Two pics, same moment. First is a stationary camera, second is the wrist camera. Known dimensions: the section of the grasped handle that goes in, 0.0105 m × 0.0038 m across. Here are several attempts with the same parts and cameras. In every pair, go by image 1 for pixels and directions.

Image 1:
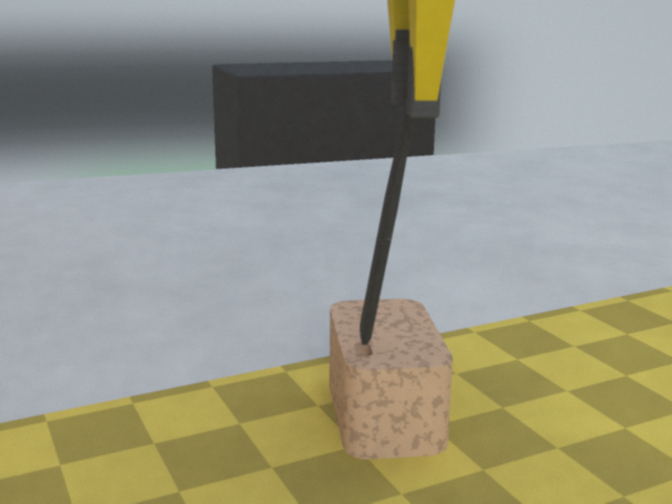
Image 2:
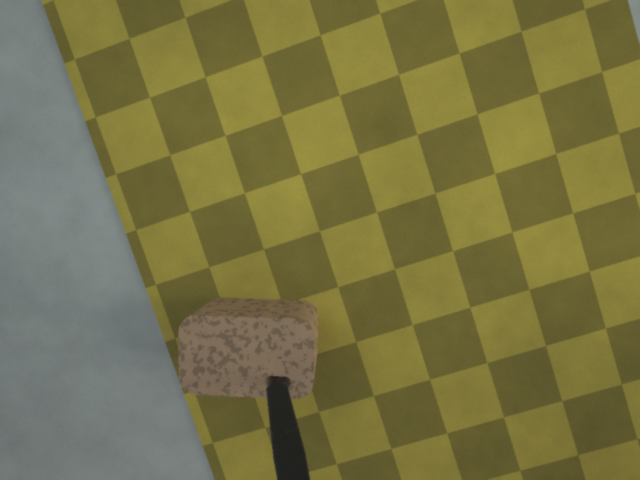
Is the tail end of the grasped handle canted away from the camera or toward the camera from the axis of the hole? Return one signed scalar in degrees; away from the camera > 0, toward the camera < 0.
-12

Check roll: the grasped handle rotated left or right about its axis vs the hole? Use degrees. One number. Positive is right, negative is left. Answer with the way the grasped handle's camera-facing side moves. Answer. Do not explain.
1

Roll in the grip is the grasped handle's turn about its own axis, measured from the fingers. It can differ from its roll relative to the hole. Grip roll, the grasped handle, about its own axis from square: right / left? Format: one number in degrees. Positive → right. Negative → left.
1

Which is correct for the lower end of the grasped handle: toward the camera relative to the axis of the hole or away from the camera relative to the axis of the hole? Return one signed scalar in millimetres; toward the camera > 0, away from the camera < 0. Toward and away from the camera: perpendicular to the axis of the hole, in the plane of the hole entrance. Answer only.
0

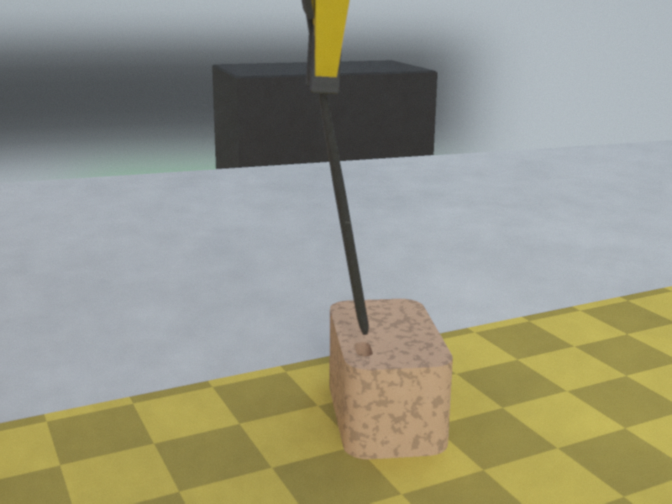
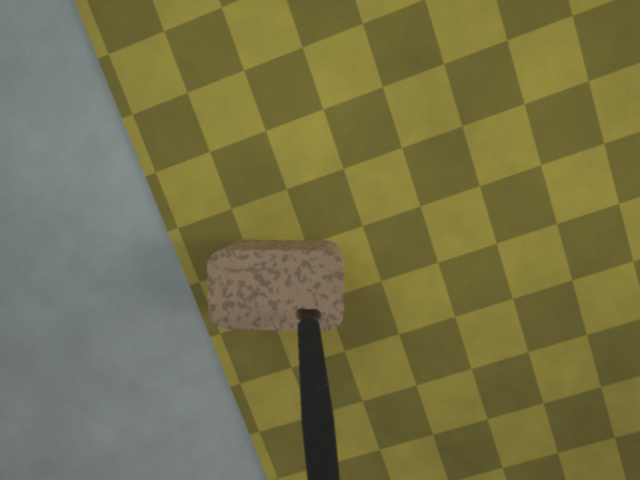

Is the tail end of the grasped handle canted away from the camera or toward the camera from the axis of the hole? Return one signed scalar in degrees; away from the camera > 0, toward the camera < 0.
-9

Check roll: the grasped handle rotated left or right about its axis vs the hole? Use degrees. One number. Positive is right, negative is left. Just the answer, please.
0

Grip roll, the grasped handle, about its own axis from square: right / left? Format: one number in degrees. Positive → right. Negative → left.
-1

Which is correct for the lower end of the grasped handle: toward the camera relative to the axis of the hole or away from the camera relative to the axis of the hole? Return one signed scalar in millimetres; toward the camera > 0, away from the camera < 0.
1

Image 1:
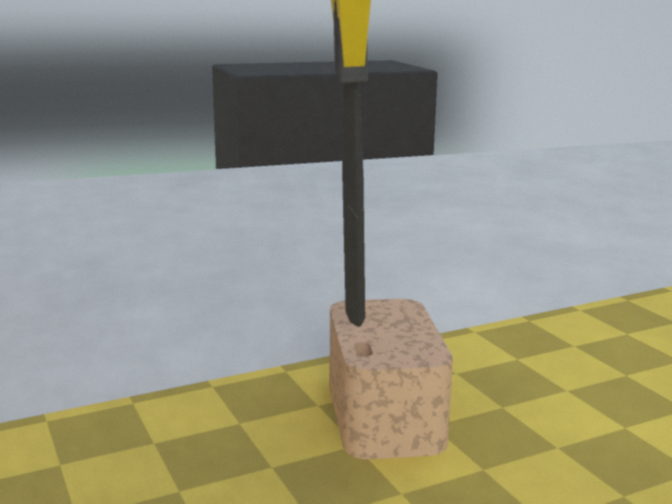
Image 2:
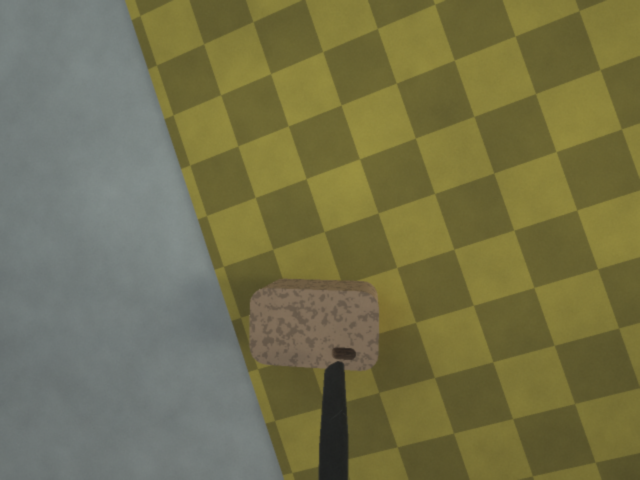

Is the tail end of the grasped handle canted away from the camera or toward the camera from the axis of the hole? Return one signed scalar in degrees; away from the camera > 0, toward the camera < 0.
-6

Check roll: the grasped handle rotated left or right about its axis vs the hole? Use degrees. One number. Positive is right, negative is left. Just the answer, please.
29

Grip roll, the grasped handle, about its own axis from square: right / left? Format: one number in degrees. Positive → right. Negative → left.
29

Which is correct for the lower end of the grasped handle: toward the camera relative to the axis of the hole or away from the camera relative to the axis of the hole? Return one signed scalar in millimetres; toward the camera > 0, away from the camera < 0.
-3

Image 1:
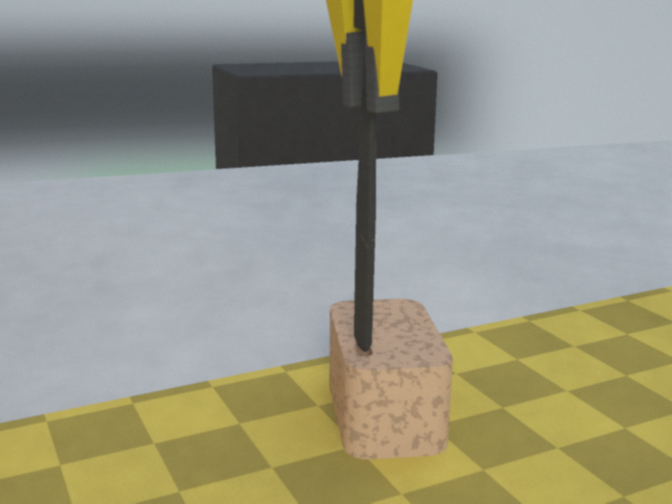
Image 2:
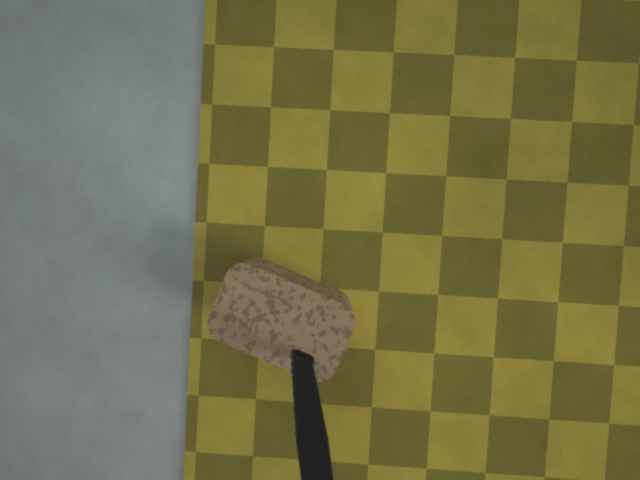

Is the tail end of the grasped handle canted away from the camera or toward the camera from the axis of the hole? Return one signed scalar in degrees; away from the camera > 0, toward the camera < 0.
-9

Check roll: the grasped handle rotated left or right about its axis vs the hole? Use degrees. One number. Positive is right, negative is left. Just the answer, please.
22

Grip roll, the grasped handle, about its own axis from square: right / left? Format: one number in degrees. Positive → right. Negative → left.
0

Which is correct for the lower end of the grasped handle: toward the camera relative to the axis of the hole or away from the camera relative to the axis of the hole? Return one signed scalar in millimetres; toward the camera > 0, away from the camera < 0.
0

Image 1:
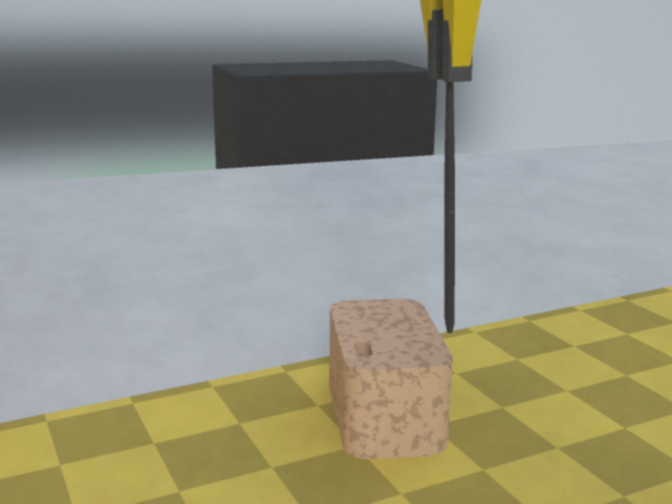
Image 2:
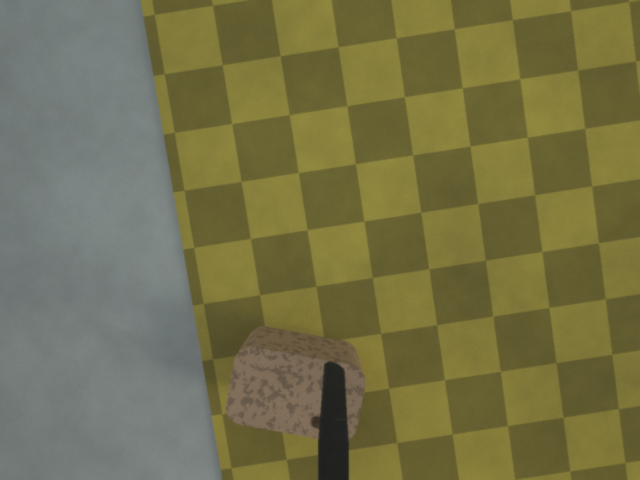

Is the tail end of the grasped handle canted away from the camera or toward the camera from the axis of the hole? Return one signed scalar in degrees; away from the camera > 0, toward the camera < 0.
2

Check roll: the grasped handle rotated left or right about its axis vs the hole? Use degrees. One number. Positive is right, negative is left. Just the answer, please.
-10

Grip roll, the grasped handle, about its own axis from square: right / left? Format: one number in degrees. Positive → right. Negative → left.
-21

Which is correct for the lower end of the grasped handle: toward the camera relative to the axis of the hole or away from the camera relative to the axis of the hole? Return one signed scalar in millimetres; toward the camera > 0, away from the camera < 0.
-8
